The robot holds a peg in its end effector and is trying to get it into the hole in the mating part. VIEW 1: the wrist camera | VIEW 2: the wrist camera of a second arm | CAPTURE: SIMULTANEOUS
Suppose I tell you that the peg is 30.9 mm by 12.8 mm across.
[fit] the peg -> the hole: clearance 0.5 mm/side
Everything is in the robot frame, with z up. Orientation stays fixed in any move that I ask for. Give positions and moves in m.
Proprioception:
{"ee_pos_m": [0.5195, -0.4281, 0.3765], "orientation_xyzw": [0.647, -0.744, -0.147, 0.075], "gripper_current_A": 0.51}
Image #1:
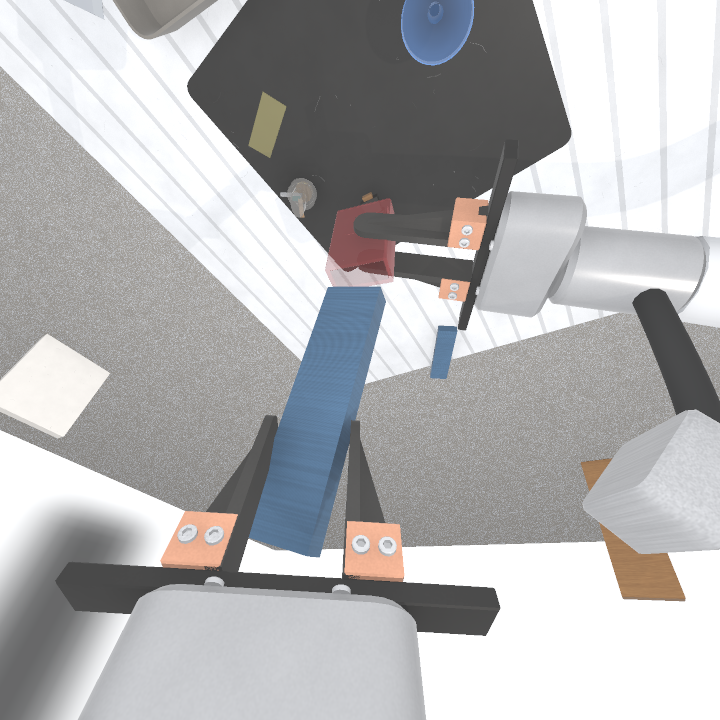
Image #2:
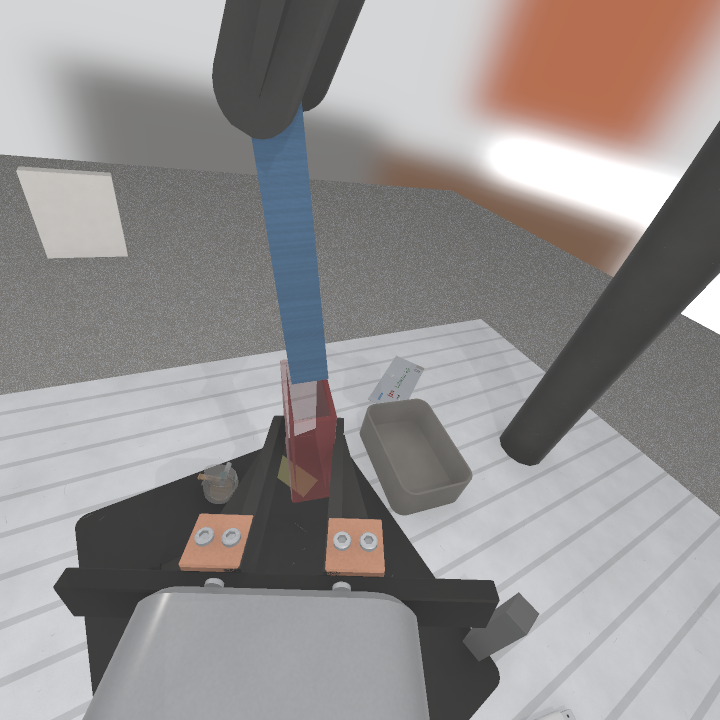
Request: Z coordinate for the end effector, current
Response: 0.3765 m
